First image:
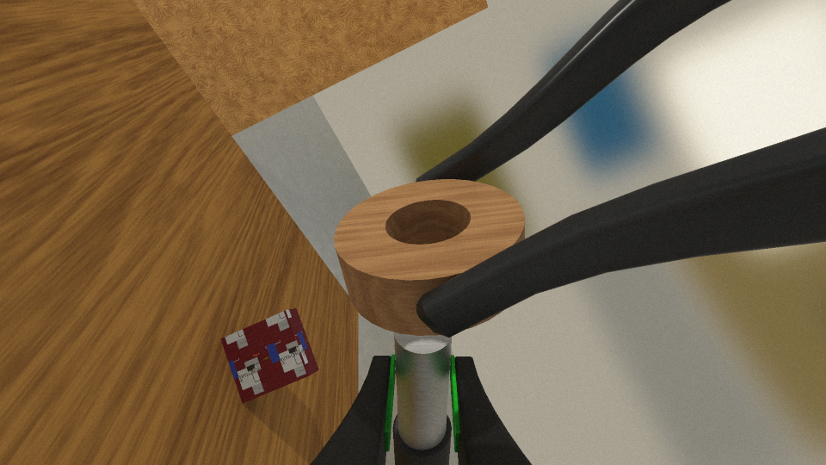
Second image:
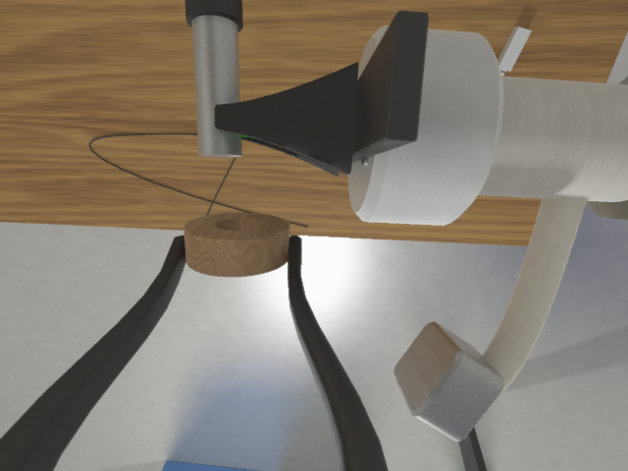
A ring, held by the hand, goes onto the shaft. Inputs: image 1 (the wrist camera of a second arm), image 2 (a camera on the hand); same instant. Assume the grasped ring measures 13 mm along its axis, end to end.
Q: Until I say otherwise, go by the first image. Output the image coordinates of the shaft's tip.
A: (423,330)
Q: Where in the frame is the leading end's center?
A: (434,271)
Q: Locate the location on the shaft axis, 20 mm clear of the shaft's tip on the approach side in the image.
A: (423,271)
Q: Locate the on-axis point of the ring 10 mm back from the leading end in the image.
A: (429,233)
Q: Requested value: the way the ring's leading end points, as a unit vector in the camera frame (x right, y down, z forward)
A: [0.13, 0.84, 0.52]
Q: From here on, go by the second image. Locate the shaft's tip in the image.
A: (220,155)
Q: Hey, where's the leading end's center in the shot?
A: (238,224)
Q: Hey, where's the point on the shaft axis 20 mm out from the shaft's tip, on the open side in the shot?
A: (223,210)
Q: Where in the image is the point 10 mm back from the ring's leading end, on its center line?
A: (239,249)
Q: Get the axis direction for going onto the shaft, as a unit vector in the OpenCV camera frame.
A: [0.00, -0.99, -0.16]
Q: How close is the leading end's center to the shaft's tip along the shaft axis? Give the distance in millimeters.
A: 25.0 mm
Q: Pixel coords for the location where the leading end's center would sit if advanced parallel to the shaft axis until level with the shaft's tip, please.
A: (236,155)
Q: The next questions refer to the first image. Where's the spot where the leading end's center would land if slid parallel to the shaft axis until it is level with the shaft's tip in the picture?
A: (432,348)
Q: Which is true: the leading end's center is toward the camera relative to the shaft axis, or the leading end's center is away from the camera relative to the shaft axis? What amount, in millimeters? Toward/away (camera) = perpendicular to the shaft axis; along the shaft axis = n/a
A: 6.0 mm toward
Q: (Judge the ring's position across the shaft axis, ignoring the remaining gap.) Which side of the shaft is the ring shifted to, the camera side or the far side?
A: The camera side, 6.0 mm.
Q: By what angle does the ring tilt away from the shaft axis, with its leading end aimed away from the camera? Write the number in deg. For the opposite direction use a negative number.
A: -2
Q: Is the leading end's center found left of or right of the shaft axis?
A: right
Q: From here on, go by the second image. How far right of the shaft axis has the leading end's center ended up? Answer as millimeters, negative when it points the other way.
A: +5.4
